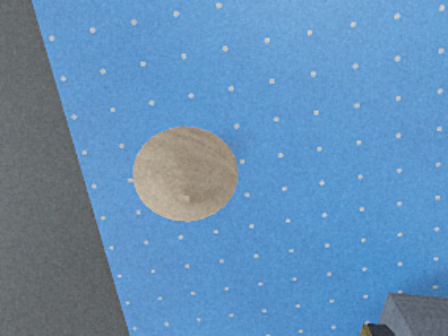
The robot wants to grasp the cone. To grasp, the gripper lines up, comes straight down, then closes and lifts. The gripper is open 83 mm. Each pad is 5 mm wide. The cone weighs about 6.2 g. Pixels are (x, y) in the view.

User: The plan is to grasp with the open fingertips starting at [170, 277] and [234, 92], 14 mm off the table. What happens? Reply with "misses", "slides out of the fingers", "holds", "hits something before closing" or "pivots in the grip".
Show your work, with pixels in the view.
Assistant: Way in: clear.
The fingers overlap it by 4 mm from their tips.
They meet a corner or a slope.
That's too steep for friction to hold.
Answer: slides out of the fingers
